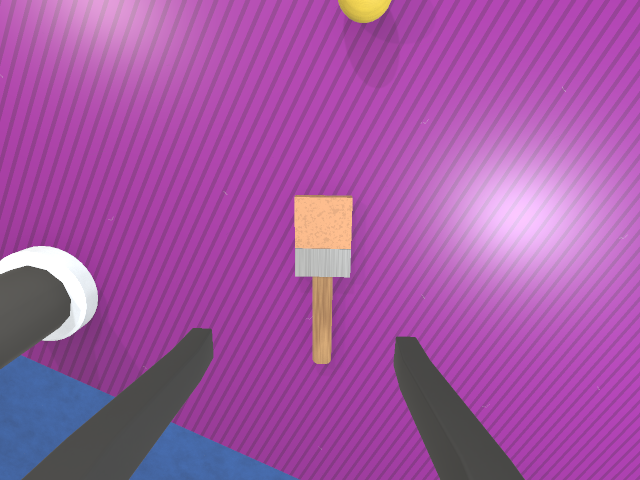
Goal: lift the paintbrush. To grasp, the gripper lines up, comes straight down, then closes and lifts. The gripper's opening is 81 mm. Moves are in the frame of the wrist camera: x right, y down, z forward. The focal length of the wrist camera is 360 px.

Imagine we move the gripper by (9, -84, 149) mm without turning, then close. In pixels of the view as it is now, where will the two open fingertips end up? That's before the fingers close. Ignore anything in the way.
(274, 196) and (368, 199)

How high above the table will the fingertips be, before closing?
5 mm

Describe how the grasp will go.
It's held firmly, and lifts cleanly.

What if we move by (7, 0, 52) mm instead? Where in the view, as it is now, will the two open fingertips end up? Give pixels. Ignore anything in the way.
(250, 318) and (387, 323)

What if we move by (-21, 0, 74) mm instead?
(214, 311) and (338, 315)

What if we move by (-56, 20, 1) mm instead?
(88, 388) and (267, 396)

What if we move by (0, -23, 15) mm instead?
(221, 288) and (388, 294)

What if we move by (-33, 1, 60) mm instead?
(187, 317) and (319, 322)

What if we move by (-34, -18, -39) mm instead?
(79, 325) and (318, 334)

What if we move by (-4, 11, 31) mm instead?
(223, 347) and (375, 353)

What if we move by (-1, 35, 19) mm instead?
(222, 402) and (385, 410)
